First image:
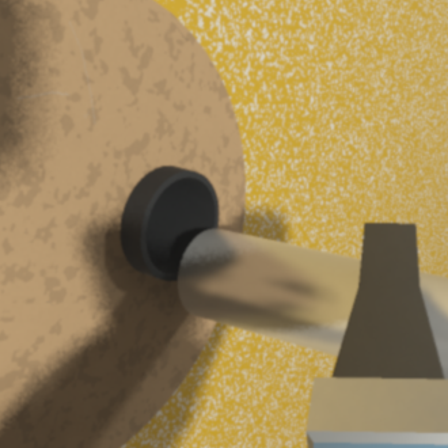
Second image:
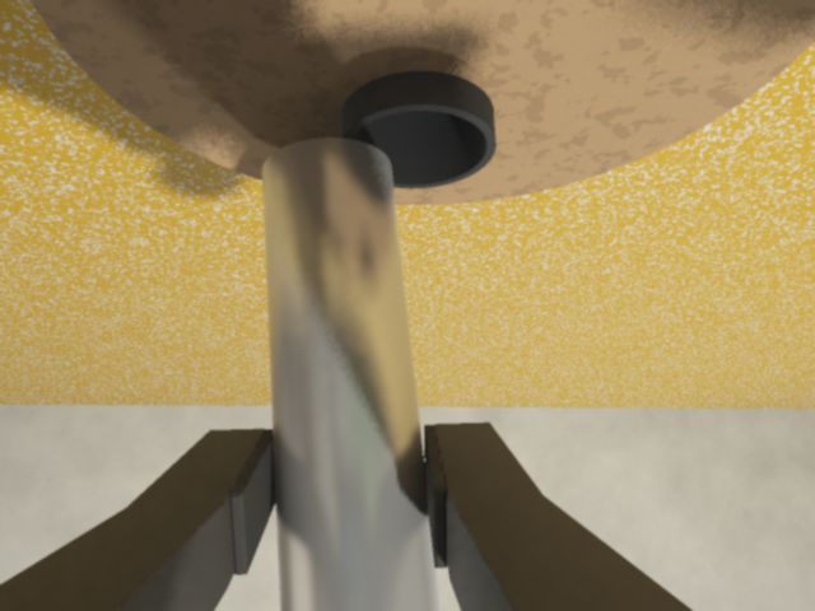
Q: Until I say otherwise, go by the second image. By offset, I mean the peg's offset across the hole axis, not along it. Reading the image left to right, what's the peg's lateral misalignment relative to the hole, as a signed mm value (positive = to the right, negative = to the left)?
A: -13.4 mm

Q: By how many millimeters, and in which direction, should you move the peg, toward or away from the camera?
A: 4.8 mm toward the camera

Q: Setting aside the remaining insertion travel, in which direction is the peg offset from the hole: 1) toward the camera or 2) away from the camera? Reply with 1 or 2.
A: 2

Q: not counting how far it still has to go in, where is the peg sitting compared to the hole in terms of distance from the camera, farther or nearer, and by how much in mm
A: farther, 4.8 mm

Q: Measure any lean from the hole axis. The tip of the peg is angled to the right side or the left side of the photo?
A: It is angled to the left side.

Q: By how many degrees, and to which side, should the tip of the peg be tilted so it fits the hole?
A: 4° to the right

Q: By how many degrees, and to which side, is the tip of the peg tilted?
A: 4° to the left
